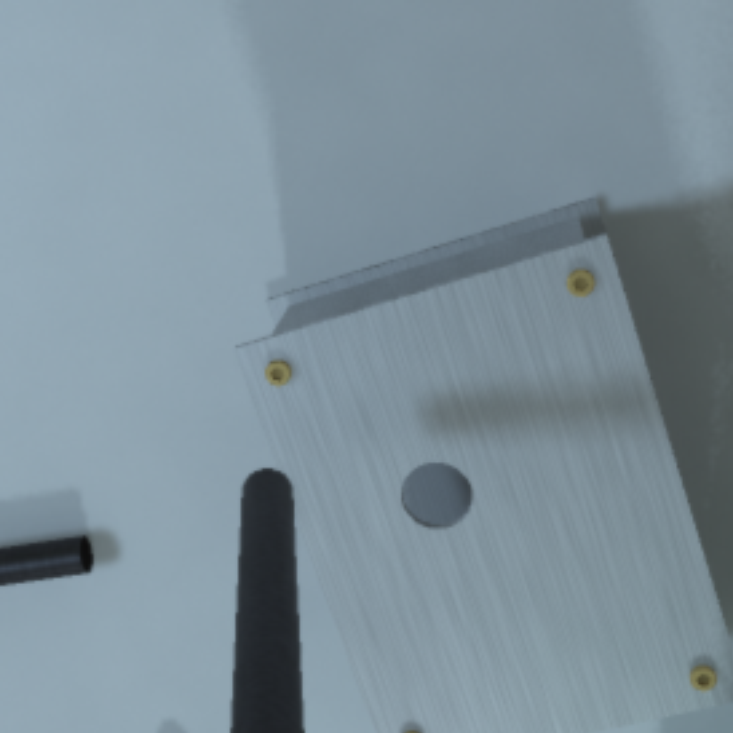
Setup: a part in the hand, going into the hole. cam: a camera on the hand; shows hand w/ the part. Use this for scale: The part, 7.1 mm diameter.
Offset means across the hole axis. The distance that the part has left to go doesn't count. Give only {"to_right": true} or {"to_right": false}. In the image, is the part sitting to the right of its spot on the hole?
{"to_right": false}
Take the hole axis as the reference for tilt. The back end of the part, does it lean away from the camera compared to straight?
No
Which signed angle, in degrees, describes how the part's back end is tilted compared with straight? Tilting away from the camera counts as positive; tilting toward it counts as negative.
-3°
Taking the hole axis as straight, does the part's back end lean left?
no
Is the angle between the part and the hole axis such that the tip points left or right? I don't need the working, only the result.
left
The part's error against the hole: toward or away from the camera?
Toward
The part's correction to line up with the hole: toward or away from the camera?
Away
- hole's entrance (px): [436, 495]
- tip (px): [267, 492]
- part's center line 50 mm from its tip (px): [267, 673]
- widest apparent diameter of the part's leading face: 51 px
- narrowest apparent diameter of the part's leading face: 48 px
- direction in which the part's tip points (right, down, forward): [0.00, -0.27, 0.96]
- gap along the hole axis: 27.7 mm
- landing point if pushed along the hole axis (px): [296, 426]
